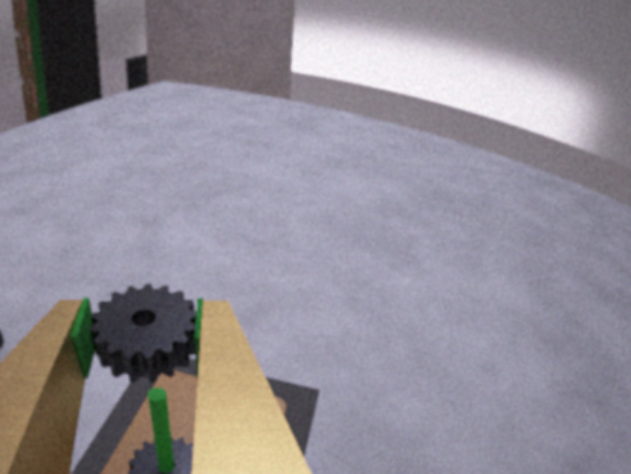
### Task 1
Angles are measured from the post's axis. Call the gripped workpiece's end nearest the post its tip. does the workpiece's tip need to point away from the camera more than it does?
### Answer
no
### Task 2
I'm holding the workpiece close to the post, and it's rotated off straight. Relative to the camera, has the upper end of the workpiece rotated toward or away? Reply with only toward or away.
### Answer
toward
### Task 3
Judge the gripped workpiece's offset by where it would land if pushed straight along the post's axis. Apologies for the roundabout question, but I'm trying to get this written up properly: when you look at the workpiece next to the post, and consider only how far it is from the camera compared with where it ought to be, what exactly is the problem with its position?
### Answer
It's too close to the camera
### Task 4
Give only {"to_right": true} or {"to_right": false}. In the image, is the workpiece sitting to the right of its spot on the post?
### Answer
{"to_right": false}
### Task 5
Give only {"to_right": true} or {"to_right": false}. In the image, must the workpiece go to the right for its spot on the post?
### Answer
{"to_right": true}
